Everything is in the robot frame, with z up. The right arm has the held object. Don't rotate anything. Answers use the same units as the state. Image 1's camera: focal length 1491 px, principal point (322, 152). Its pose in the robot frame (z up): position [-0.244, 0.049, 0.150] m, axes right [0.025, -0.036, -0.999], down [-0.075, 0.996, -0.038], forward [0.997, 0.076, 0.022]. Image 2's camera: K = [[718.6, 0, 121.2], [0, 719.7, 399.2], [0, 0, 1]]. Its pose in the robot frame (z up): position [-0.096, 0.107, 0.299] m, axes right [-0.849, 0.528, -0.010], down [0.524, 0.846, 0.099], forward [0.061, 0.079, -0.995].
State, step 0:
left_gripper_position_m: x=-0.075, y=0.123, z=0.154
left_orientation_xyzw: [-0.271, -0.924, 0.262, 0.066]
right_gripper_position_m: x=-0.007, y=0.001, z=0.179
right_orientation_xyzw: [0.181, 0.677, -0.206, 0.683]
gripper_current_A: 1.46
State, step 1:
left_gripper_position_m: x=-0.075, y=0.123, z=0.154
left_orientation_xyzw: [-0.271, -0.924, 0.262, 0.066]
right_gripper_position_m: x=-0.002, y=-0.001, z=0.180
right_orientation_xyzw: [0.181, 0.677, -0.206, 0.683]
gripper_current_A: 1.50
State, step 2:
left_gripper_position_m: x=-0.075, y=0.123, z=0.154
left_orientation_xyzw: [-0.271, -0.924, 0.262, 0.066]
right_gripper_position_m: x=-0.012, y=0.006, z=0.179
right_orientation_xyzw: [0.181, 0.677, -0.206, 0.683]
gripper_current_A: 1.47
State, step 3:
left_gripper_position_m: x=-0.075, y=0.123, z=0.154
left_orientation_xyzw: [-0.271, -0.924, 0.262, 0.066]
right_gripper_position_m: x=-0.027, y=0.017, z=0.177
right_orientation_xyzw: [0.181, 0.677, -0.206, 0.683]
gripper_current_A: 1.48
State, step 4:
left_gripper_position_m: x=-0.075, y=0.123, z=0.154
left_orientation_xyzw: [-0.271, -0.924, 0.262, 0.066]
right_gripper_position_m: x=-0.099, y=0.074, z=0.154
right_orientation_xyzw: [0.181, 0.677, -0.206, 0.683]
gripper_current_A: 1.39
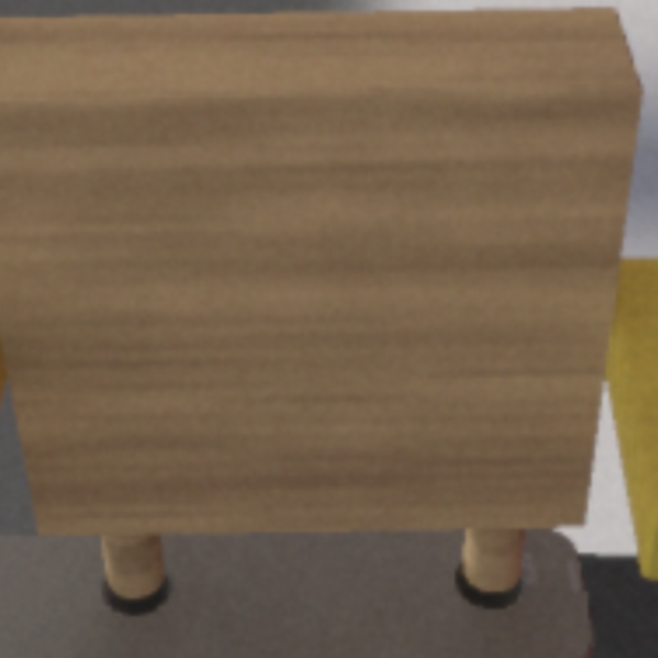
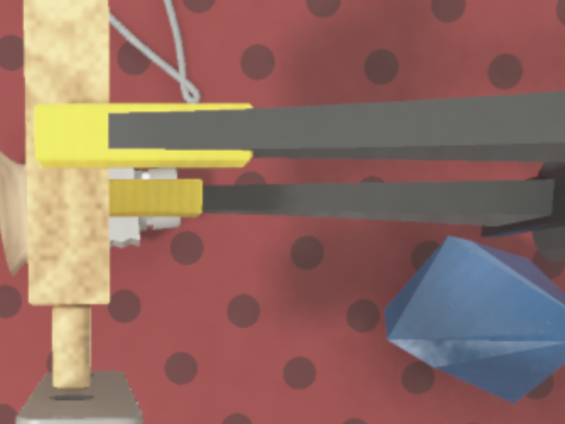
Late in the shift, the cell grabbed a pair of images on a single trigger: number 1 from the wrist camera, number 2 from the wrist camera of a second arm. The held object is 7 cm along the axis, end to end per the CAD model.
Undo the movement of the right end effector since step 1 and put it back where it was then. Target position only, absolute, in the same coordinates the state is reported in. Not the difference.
x=-0.002, y=-0.001, z=0.180
